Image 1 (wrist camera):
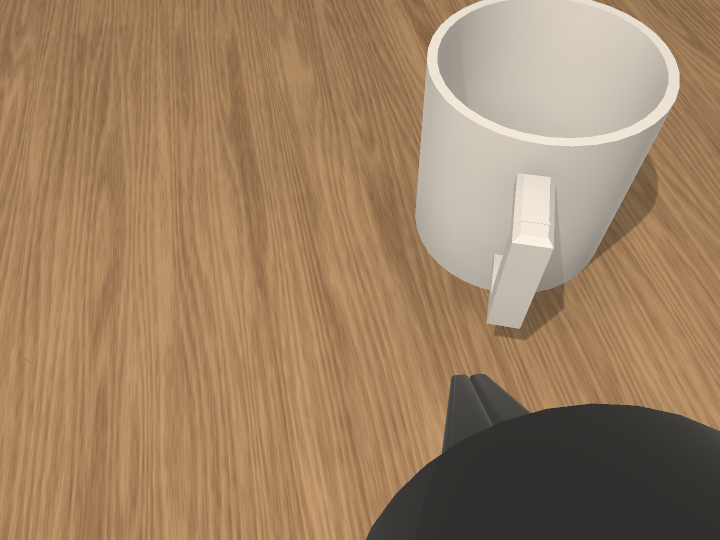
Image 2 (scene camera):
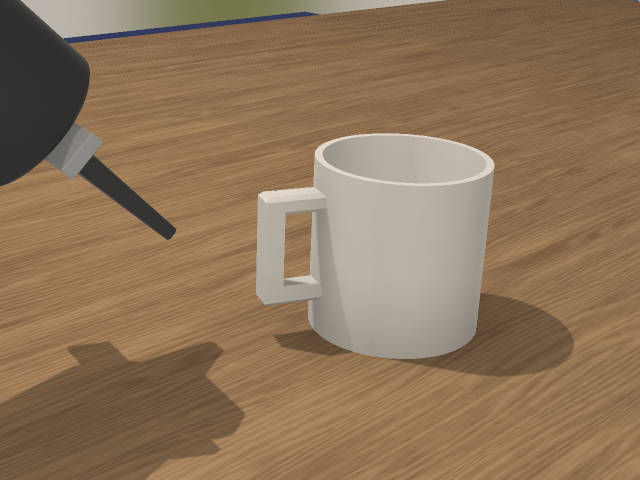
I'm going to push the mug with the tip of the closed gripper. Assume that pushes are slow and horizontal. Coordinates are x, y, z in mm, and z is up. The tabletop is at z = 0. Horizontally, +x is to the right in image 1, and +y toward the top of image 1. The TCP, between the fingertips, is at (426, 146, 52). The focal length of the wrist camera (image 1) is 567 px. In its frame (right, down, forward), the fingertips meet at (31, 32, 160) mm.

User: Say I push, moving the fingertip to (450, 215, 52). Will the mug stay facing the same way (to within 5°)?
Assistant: Yes
